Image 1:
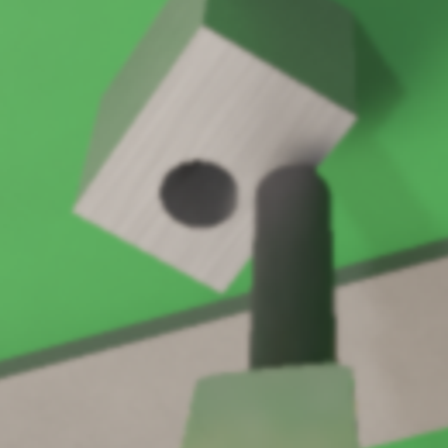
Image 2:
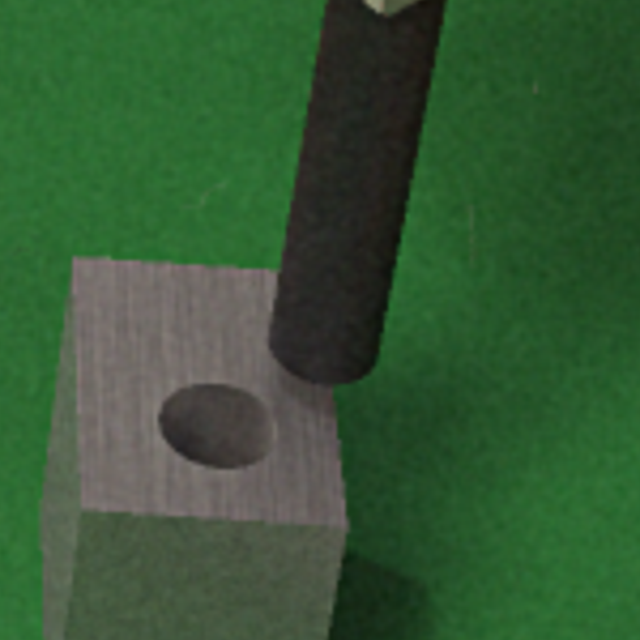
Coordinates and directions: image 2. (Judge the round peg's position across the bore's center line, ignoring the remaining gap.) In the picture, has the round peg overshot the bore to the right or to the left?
It has overshot to the right.
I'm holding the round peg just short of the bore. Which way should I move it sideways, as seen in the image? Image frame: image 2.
Left.
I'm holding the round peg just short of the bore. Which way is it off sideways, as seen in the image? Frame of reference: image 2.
Right.
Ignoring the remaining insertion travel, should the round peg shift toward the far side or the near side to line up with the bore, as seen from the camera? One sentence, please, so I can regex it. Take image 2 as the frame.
It should shift toward the near side.
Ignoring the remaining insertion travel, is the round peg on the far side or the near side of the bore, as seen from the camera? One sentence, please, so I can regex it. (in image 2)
It is on the far side.
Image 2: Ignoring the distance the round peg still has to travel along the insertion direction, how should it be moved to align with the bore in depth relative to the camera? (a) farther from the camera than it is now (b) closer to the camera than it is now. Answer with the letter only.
b
